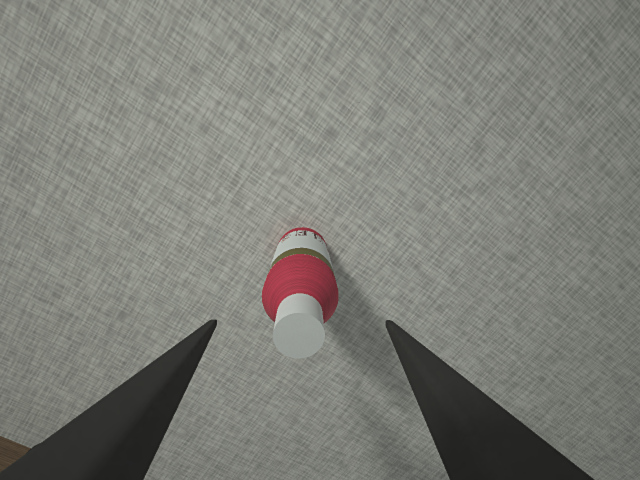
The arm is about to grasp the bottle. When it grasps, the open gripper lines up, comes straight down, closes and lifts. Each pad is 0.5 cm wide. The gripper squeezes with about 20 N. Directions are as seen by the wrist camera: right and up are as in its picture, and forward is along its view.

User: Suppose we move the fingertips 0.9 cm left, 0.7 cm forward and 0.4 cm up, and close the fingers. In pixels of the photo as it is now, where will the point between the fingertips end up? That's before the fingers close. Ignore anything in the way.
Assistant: [289, 312]

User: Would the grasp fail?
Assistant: No
